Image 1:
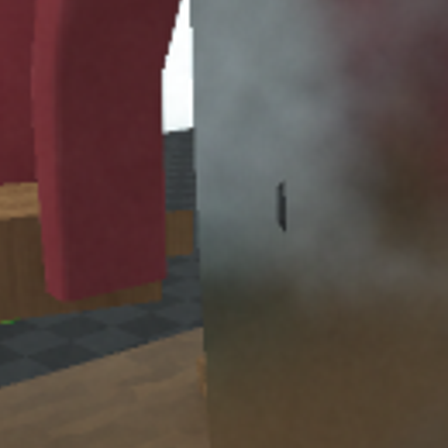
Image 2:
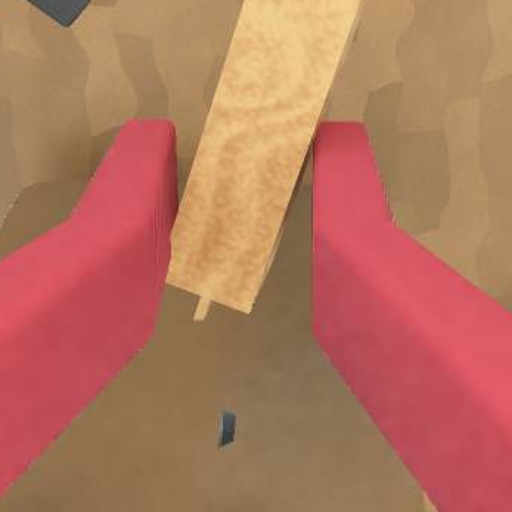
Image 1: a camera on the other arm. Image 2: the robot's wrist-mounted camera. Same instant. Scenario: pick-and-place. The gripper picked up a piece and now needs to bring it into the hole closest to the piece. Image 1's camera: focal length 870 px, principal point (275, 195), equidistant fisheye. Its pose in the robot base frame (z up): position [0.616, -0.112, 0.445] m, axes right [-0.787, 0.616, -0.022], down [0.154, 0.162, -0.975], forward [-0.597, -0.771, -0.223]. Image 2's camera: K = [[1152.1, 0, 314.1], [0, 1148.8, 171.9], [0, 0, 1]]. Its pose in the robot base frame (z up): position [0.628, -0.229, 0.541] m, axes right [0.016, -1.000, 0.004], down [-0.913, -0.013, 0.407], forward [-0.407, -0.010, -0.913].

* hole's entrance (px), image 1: (281, 206)
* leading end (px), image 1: (192, 230)
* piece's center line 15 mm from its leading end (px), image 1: (90, 241)
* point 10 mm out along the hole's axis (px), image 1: (230, 216)
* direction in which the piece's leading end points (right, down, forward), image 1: [0.94, -0.10, 0.34]
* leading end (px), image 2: (203, 309)
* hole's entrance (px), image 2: (227, 428)
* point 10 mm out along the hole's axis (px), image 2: (226, 366)
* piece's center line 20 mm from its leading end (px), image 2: (249, 175)
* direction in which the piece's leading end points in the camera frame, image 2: [-0.31, 0.87, 0.38]
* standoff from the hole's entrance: 18.6 mm
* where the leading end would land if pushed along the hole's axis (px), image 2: (207, 427)
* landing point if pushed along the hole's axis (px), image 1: (292, 209)
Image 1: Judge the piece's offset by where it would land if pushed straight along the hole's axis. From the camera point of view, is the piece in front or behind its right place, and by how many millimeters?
In front, 2.6 mm
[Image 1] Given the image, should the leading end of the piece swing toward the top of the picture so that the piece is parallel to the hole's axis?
yes
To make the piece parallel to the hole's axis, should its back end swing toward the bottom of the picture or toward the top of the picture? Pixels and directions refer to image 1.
down
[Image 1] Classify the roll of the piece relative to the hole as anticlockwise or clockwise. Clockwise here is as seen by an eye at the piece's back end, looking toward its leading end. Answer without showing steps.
clockwise
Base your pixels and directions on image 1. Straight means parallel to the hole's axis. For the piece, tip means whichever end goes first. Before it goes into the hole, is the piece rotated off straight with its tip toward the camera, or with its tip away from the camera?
It's rotated with its tip toward the camera.
